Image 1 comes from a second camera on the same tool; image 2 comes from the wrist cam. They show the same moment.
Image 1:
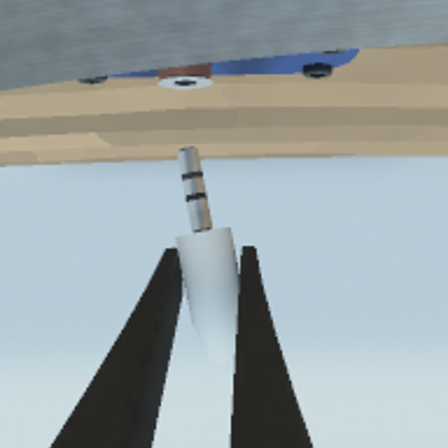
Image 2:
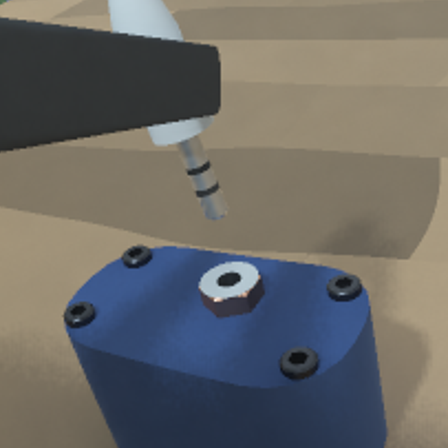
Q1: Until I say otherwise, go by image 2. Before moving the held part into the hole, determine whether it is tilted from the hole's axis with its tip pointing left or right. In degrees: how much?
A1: 7 deg right
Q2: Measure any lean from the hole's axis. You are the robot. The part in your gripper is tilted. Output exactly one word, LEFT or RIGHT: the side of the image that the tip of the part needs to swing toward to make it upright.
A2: LEFT
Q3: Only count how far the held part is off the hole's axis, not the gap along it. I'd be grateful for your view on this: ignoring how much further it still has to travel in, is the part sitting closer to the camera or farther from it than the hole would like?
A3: farther
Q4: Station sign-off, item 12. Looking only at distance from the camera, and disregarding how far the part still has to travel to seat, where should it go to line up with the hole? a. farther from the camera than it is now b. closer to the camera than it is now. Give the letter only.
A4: b
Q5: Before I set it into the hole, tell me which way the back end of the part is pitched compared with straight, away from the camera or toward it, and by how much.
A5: Away from the camera by 6°
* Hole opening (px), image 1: (185, 82)
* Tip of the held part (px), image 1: (186, 148)
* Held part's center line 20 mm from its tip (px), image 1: (209, 268)
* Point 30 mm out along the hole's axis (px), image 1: (188, 266)
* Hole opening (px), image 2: (229, 279)
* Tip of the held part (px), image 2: (218, 215)
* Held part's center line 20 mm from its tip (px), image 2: (167, 90)
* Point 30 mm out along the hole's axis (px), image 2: (182, 98)
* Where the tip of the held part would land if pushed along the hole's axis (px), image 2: (233, 274)
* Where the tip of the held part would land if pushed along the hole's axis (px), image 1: (185, 84)
